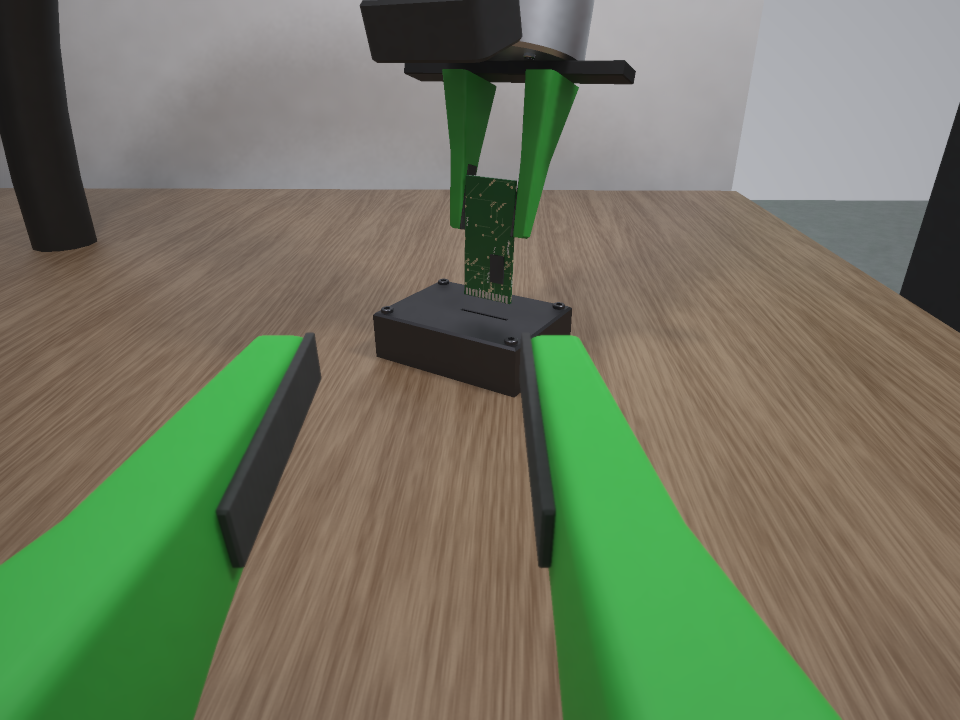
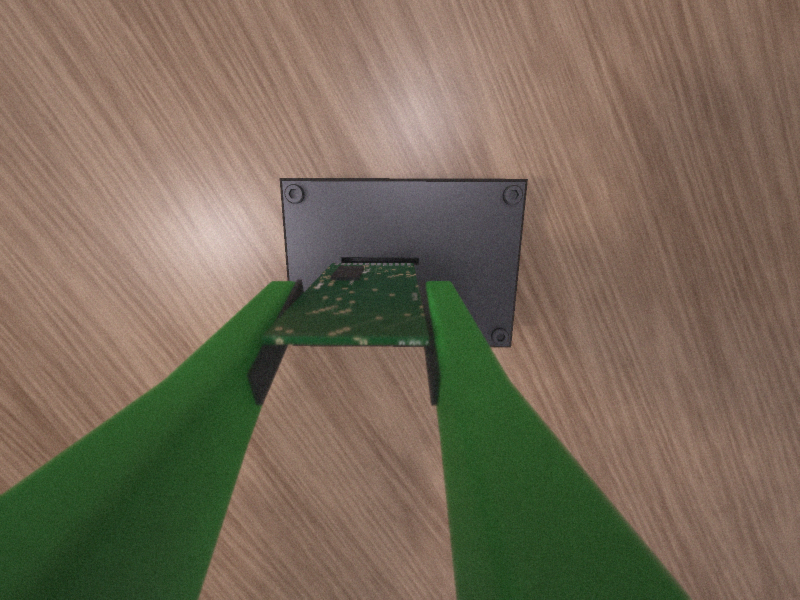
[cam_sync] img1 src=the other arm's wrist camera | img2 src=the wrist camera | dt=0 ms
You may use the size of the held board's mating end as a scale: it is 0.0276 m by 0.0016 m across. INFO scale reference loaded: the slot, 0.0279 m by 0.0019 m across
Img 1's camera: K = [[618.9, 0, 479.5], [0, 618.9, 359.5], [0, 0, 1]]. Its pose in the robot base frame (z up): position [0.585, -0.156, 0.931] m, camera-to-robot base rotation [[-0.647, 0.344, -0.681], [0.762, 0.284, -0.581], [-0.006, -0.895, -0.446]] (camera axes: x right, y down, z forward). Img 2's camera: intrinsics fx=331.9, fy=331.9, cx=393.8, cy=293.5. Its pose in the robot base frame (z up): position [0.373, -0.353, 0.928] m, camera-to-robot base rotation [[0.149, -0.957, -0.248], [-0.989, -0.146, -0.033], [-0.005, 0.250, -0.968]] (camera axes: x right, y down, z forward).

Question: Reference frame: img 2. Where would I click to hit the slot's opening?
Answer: (379, 260)
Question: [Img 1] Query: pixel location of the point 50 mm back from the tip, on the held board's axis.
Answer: (490, 200)
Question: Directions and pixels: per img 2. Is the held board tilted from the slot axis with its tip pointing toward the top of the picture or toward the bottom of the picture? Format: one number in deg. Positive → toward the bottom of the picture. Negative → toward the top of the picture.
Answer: -2.3
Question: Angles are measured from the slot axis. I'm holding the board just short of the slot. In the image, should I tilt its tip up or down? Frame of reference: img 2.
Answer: Down
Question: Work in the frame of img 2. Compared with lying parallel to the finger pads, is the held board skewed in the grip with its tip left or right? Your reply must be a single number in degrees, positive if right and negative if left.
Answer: 0.7
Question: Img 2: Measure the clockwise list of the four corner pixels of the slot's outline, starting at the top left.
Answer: (341, 258), (418, 258), (417, 263), (342, 263)
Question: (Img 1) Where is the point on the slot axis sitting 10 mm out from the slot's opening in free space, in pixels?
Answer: (484, 296)
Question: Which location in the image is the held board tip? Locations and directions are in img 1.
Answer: (487, 298)
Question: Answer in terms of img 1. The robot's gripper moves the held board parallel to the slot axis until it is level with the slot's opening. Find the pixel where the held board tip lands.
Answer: (487, 315)
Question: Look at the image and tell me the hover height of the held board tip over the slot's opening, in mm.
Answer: 9.0 mm
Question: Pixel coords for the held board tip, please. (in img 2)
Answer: (372, 265)
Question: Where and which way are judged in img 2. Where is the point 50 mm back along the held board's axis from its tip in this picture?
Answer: (353, 317)
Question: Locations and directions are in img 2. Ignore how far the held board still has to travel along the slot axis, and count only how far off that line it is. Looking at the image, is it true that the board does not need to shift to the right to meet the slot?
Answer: No
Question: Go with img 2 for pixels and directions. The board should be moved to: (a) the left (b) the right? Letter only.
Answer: b
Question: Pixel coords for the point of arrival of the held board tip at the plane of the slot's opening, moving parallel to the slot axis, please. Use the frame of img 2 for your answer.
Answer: (374, 261)
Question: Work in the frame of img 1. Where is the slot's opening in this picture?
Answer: (484, 314)
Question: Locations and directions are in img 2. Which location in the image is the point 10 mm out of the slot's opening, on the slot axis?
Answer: (378, 265)
